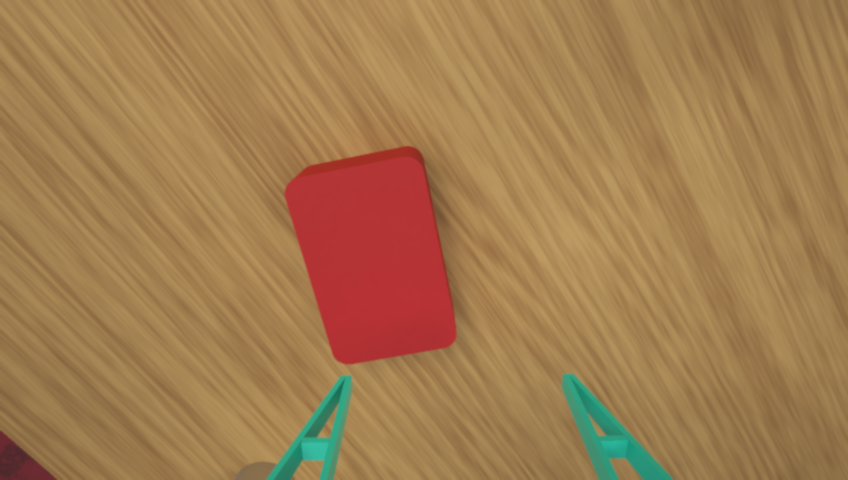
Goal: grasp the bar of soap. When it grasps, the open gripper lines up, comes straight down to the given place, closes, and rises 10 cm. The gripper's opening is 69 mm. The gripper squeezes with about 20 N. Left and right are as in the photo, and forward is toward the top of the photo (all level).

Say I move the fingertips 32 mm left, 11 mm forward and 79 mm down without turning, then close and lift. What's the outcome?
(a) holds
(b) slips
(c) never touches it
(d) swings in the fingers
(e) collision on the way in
a
